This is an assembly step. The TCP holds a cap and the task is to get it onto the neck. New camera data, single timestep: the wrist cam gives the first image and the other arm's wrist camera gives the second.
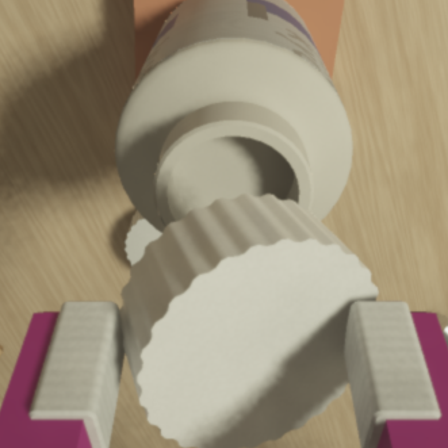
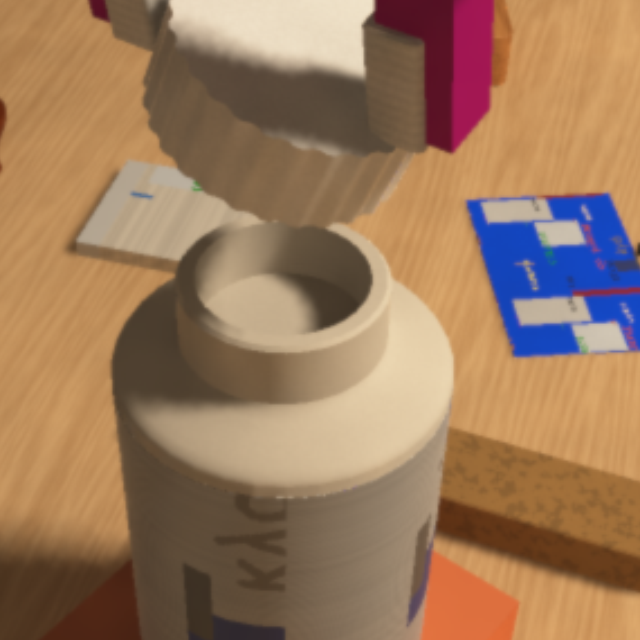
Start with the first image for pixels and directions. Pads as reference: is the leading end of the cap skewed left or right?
Left
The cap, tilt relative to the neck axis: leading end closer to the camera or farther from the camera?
Farther
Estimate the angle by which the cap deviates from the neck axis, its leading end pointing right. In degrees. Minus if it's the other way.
-21
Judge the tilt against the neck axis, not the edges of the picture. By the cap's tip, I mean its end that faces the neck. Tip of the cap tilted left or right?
Left
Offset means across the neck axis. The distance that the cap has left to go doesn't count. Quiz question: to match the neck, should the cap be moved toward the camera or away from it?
Toward it
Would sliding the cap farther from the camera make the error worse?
Yes
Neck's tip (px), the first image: (233, 196)
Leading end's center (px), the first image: (233, 297)
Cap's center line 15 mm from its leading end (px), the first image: (262, 345)
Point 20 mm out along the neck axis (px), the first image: (233, 241)
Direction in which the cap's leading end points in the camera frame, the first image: [-0.36, -0.41, 0.84]
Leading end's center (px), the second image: (275, 121)
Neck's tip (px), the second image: (283, 276)
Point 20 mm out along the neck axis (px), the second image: (283, 189)
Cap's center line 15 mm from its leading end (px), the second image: (305, 56)
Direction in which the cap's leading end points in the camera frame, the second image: [-0.32, 0.53, 0.78]
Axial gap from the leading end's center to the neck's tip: 35.9 mm
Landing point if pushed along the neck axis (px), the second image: (275, 284)
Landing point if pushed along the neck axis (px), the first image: (233, 205)
